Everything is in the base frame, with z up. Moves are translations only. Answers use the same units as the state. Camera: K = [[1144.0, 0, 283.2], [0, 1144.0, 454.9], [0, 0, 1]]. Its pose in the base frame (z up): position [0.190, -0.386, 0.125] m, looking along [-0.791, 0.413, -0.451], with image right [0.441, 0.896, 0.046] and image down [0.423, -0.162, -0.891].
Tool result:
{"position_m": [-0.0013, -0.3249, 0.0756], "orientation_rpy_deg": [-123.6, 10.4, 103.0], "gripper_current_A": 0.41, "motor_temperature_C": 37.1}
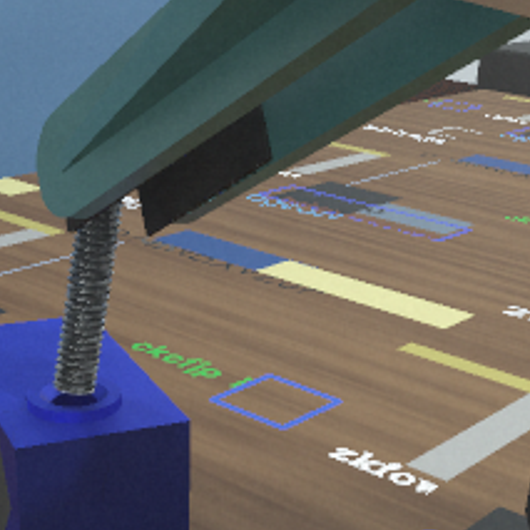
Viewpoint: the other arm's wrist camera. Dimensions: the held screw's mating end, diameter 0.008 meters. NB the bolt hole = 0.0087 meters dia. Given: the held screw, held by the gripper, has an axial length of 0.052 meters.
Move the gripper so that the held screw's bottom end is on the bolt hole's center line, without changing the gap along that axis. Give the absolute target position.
[-0.0013, -0.3249, 0.0756]

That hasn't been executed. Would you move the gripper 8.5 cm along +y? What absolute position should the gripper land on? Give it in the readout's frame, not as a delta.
[-0.0013, -0.2399, 0.0756]
